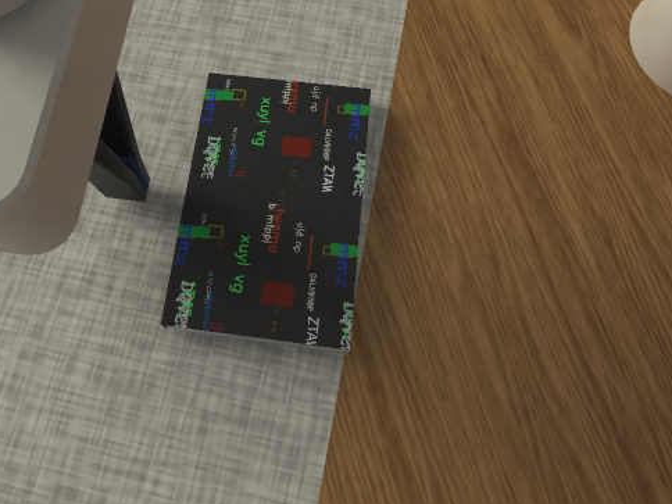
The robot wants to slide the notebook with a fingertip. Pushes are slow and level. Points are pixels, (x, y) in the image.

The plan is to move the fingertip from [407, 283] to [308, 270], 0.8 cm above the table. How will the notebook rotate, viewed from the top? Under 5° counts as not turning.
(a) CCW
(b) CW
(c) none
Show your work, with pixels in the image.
In the image, it goes mostly left.
The center of mass is at [273, 202].
The push's line passes below the center of mass.
Pushing left, below the center of mass, turns it clockwise.
Answer: b
